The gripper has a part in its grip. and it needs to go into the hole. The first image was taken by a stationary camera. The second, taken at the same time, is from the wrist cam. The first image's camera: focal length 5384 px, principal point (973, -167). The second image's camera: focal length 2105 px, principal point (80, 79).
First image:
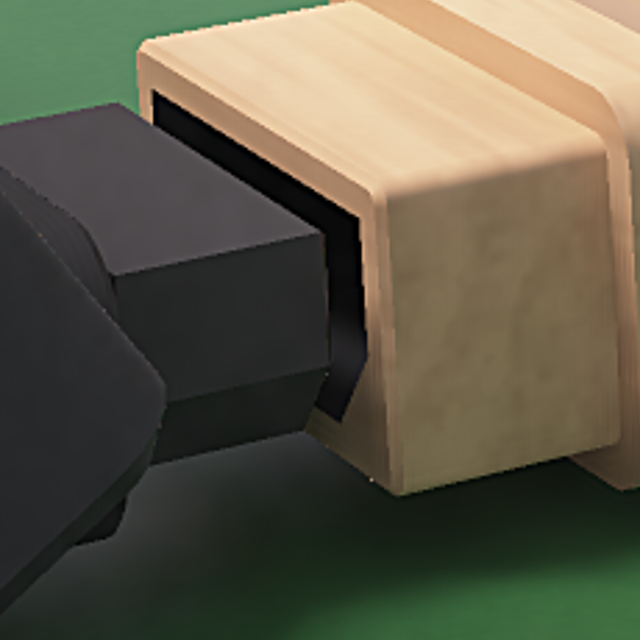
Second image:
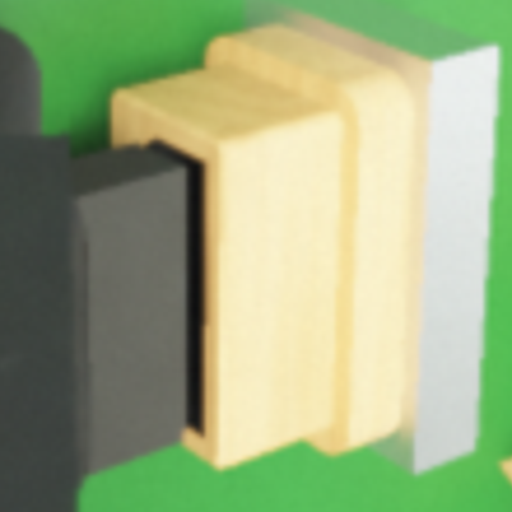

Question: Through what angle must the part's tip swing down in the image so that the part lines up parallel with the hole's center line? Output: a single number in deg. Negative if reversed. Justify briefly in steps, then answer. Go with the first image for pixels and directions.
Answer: Tip at (228, 270)
10 mm back along its center line: (9, 317)
If it were straight, that would be at (9, 317)
The difference has a component of 0.0 px up in the image
At about 23.69 px/mm, that's 0.0 / 23.69 = 0.0 mm
Its rear end leans asin(0.0 / 10) = 0° that way
=> 0
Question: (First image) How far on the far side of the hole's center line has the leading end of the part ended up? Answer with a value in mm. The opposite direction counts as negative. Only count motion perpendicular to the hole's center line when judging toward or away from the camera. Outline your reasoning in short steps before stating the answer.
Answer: The first image: tip at (228, 270), hole at (258, 261)
The second image: tip at (147, 282), hole at (164, 279)
Let g be the gap along the axis, d the offset away from the first image's camera, and s the offset downward in the first image
s ≈ 0.1 mm
In the first image it looks 1.4 mm out along the axis: 0.93 g + 0.36 d = 1.4
In the second image it looks -0.2 mm across the axis (down is positive): -0.98 d - 0.17 s = -0.2
Solving: g = 1.4 mm, d = 0.2 mm
=> 0.2
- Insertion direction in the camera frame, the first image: [0.85, -0.16, 0.49]
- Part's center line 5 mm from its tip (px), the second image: (90, 300)
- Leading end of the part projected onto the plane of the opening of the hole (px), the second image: (162, 278)
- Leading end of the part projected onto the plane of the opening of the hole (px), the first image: (258, 264)
